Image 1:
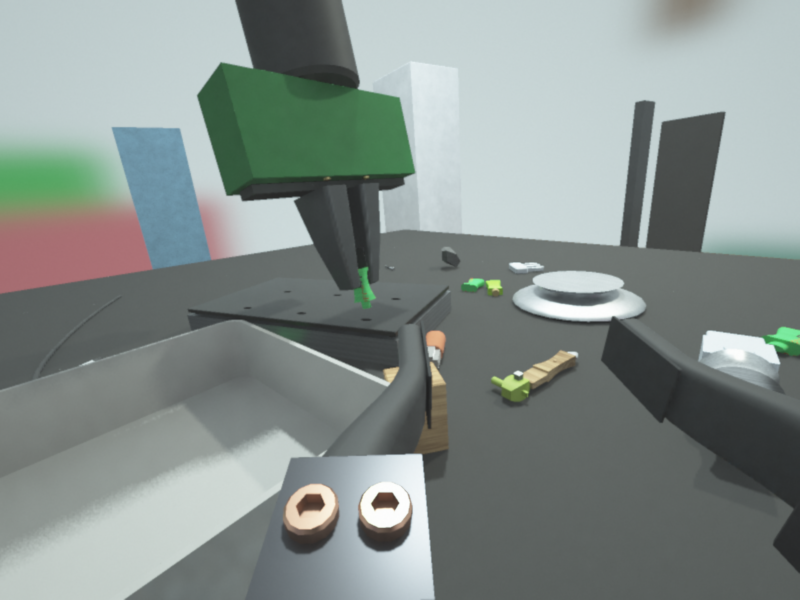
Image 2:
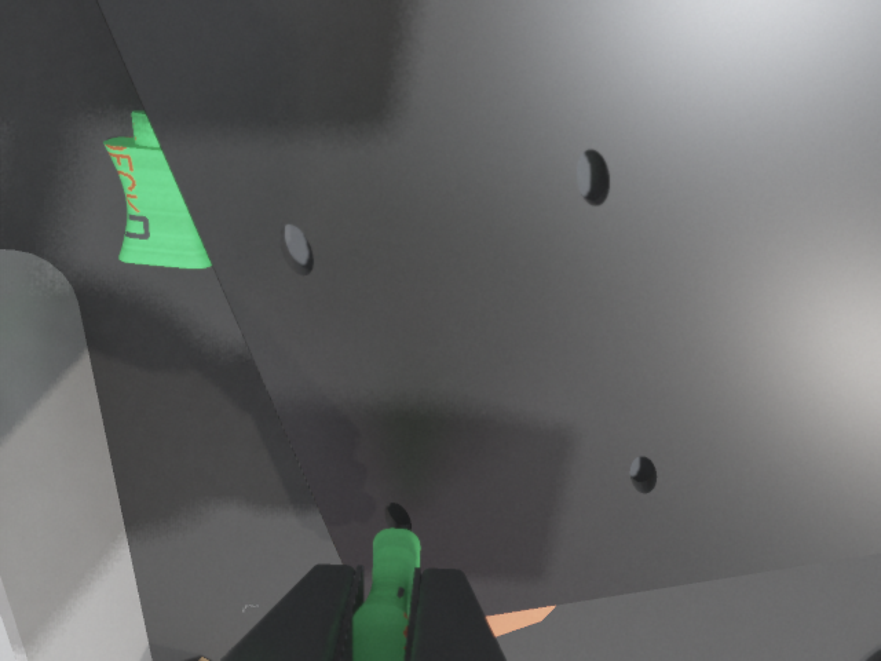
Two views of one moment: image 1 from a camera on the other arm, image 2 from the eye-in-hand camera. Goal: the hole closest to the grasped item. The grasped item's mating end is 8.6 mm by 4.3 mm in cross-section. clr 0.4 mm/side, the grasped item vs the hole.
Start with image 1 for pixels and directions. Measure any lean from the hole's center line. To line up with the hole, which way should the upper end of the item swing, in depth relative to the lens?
Toward the lens
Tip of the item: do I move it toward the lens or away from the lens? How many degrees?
Away from the lens, 10.1°
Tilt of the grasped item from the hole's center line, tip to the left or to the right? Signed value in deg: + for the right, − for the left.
9.2
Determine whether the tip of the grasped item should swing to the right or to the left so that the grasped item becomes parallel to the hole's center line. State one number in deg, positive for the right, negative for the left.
-9.2
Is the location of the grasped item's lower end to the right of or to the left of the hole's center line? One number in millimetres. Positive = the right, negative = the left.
1.7
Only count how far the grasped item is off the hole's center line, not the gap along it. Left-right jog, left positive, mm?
1.7 mm
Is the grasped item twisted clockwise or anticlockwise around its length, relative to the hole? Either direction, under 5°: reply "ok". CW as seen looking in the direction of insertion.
Clockwise
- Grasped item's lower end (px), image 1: (367, 307)
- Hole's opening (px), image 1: (366, 319)
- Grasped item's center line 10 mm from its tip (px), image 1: (363, 294)
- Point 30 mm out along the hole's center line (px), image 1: (361, 280)
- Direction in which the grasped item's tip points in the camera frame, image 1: [0.26, 0.96, 0.14]
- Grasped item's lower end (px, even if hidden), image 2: (399, 557)
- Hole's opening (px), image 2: (398, 520)
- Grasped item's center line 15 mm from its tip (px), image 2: (390, 604)
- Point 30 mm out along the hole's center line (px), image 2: (380, 643)
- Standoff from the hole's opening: 9.1 mm
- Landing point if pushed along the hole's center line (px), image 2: (403, 525)
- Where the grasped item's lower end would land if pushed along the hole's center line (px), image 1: (368, 319)
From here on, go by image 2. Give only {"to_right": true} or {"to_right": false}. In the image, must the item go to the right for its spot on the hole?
{"to_right": false}
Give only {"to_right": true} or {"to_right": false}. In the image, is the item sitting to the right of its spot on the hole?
{"to_right": true}
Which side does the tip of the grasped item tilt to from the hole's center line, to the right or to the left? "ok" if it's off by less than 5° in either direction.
ok
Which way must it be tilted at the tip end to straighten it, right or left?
left
